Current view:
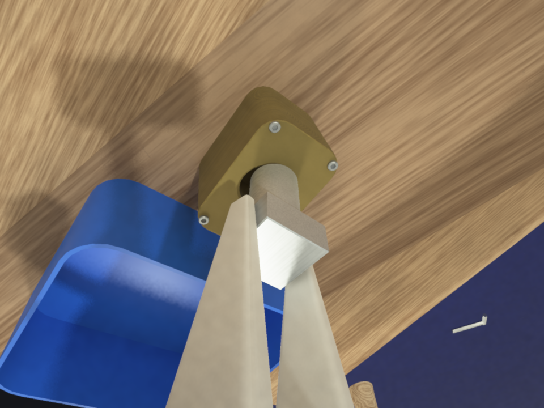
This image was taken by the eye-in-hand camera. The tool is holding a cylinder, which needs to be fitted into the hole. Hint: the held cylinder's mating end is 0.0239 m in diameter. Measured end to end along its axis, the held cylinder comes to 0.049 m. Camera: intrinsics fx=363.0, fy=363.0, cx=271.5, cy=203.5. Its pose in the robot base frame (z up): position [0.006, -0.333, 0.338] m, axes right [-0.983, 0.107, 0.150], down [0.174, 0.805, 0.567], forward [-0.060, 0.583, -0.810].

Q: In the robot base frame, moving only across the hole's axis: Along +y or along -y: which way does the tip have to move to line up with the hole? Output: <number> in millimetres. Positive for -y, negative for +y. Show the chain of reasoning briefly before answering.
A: Move right ≈ -5.4 mm, along [-0.99, -0.11, 0.00]
Move farther from the camera ≈ 3.1 mm, along [-0.11, 0.99, 0.00]
y: -5.4 × -0.11 + 3.1 × 0.99 = 3.7 mm
Answer: -3.7
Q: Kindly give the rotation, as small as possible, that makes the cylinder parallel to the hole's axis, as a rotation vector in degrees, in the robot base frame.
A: [4, -9, 0]
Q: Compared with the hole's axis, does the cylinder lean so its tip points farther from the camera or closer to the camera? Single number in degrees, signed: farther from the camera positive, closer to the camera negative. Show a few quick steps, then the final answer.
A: If it were straight, the cylinder would be seen about 33° from end-on
It's seen about 37° from end-on
Its back end leans 37 - 33 = 4° farther from the camera, so its tip points closer to the camera
Answer: -4
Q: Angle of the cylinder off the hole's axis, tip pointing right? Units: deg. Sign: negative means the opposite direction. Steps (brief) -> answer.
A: Tip at [273, 183]
30 mm back along its center line: [274, 224]
If it were straight, that would be at [284, 219]
The difference has a component of 11.3 px left
At about 2.28 px/mm, that's 11.3 / 2.28 = 5.0 mm
Its back end leans asin(5.0 / 30) = 10° that way, so its tip points right
Answer: 10
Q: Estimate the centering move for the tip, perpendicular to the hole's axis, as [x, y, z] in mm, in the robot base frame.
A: [5.1, 3.7, 0.0]
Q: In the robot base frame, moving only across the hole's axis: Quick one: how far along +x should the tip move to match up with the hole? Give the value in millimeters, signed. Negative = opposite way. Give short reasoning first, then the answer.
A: Move right ≈ -5.4 mm, along [-0.99, -0.11, 0.00]
Move farther from the camera ≈ 3.1 mm, along [-0.11, 0.99, 0.00]
x: -5.4 × -0.99 + 3.1 × -0.11 = 5.0 mm
Answer: 5.0
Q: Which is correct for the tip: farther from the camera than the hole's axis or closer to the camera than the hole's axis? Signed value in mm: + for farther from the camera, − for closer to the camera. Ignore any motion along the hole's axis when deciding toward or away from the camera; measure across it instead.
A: -3.1
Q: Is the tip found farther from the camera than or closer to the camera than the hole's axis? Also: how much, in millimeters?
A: 3.1 mm closer
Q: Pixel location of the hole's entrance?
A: [264, 189]
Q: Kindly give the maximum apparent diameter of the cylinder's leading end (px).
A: 47
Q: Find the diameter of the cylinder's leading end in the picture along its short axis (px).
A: 38
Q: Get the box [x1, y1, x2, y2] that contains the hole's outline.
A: [239, 167, 288, 209]
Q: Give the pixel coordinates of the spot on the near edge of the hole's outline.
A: [258, 168]
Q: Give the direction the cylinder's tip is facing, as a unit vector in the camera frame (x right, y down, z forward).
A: [0.00, -0.64, 0.77]
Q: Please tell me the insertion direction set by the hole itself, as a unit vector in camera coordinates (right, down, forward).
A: [-0.15, -0.57, 0.81]
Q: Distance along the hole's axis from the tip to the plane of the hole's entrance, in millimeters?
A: 2.2 mm
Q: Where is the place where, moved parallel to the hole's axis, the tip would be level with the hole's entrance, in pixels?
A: [273, 181]
